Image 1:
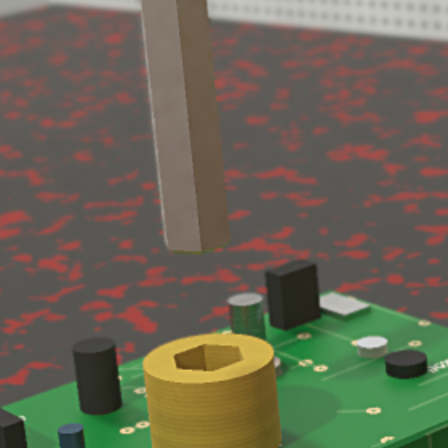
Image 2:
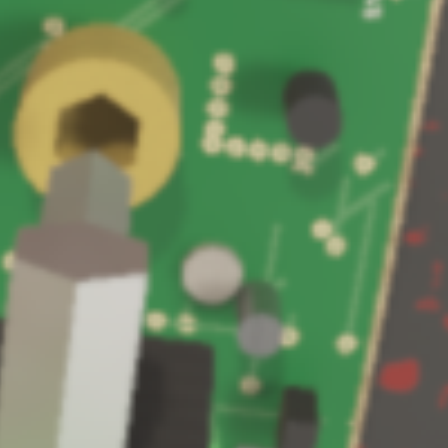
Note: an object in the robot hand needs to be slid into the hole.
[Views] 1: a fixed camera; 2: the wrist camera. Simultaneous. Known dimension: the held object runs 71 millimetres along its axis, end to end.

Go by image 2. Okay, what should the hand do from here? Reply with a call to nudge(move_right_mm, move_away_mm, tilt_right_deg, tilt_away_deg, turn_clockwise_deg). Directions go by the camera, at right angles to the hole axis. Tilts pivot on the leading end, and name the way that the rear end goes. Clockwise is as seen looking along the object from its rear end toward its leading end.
nudge(0.1, -0.1, 0, 0, 0)

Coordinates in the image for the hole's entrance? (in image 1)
(208, 357)

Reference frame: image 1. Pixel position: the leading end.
(197, 245)

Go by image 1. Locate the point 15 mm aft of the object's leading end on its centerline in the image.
(185, 122)

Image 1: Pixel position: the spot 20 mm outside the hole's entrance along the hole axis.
(191, 199)

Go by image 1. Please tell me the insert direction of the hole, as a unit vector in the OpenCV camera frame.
[0.10, 0.96, 0.27]

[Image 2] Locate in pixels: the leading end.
(88, 192)

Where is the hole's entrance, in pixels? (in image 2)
(97, 137)

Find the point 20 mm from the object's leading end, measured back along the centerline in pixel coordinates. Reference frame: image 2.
(77, 283)

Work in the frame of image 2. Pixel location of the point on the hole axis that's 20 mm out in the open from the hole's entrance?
(87, 215)

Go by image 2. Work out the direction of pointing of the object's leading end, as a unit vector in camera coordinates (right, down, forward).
[0.05, -0.45, 0.89]

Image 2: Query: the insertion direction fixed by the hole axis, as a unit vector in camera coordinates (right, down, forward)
[0.04, -0.44, 0.90]

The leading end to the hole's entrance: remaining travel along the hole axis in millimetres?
14.3 mm

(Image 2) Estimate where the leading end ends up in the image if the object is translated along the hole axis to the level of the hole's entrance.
(95, 137)

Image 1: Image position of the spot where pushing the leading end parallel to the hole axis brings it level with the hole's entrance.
(209, 357)
